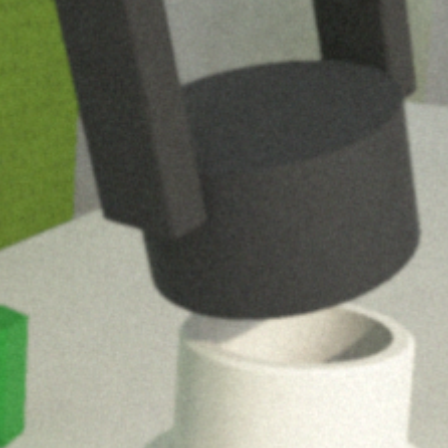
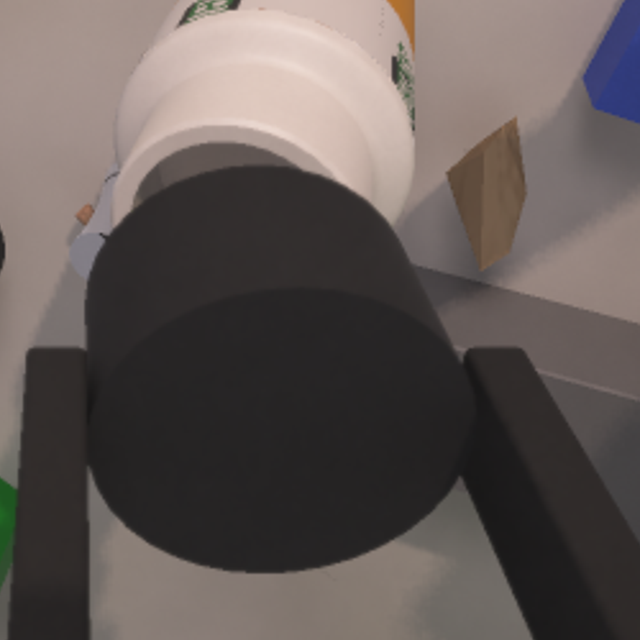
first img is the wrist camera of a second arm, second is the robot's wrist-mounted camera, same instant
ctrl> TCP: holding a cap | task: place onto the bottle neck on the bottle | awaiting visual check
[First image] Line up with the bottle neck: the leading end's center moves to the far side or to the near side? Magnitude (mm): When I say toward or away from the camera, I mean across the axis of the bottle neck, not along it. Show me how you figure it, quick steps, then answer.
The first image: leading end at (286, 249), bottle neck at (297, 330)
The second image: leading end at (245, 301), bottle neck at (233, 235)
Let g be the gap along the axis, d the offset away from the first image's camera, and s the offset to the right in the first image
s ≈ -2.6 mm
In the first image it looks 11.6 mm out along the axis: 0.95 g + 0.31 d = 11.6
In the second image it looks 3.7 mm across the axis (right is positive): -0.64 d - 0.77 s = 3.7
Solving: g = 13.1 mm, d = -2.7 mm
=> Far side, 2.7 mm
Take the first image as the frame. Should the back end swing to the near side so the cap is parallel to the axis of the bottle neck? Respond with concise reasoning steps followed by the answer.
If it were straight, the cap would be seen about 75° from end-on
It's seen about 63° from end-on
Its back end leans 75 - 63 = 12° to the near side, so its leading end points to the far side
=> No
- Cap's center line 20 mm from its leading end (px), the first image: (264, 125)
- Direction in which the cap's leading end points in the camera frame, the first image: [0.12, 0.91, 0.39]
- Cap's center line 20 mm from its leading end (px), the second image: (276, 426)
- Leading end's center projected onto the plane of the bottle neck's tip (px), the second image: (260, 241)
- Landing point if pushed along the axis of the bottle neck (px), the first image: (280, 335)
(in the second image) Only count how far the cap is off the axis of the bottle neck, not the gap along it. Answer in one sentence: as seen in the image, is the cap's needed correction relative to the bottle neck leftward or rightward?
Its needed correction is leftward.
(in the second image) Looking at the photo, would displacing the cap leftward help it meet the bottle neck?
Yes
